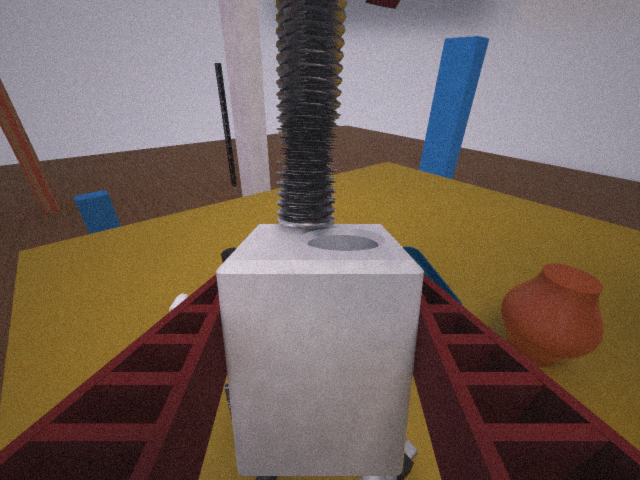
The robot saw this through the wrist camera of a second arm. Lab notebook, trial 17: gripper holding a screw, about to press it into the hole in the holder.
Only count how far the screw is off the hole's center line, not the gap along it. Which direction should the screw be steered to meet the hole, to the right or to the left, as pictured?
It should be steered to the right.
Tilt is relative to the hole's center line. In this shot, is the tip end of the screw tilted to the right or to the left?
It's tilted to the left.
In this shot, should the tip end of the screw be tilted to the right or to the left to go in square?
It should be tilted to the right.
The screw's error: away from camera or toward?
Away from the camera.
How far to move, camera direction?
15 mm toward the camera.
